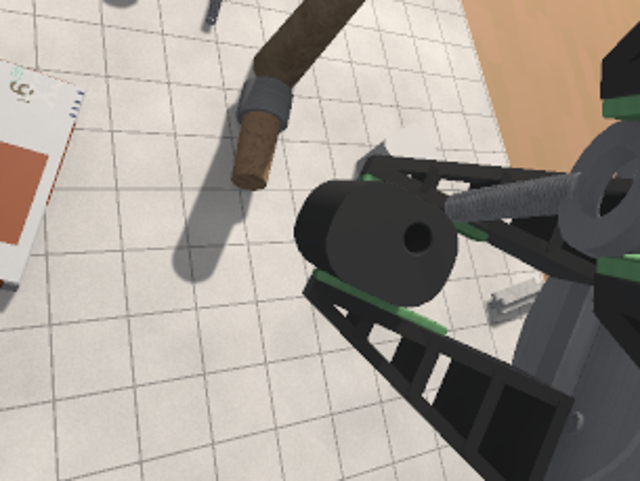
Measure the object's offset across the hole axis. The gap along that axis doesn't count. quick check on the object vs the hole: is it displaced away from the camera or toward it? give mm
toward the camera, 1.8 mm
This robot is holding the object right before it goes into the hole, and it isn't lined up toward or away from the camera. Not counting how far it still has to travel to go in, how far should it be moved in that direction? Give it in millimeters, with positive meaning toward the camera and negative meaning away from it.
-1.8 mm
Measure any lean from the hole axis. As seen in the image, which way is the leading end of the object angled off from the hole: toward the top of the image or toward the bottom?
bottom
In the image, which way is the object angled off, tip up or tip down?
Tip down
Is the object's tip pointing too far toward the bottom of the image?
Yes
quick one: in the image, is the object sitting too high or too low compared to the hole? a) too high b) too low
a
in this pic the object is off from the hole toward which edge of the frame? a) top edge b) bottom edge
a
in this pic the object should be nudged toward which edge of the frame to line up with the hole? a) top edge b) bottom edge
b
